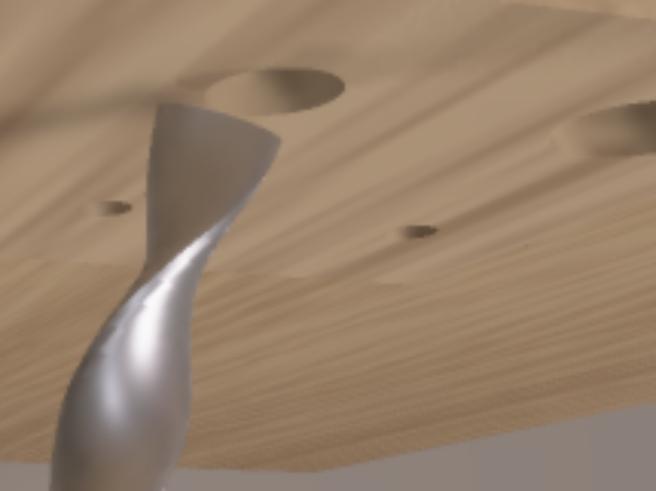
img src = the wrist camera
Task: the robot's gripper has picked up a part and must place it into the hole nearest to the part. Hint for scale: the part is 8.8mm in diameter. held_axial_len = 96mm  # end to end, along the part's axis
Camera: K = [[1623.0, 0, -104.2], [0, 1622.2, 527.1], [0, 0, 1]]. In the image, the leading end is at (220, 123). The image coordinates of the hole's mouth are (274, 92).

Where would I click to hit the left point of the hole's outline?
(204, 97)

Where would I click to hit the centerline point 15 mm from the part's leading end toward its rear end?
(154, 327)

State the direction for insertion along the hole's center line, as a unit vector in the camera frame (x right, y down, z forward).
[0.00, -1.00, 0.08]

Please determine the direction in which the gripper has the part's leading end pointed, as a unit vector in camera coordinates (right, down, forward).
[0.31, -0.95, 0.06]

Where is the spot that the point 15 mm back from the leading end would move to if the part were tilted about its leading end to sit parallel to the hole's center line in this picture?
(223, 338)

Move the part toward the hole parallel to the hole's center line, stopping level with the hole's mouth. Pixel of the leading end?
(219, 82)

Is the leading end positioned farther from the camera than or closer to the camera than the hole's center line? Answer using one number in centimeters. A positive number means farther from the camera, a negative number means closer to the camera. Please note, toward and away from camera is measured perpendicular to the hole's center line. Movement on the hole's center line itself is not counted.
-0.30

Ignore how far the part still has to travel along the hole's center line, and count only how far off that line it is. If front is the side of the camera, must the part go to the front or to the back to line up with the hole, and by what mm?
To the back, 3.0 mm.

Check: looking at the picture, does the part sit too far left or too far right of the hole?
Too far left

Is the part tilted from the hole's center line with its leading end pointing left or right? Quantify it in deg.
18.0 degrees right
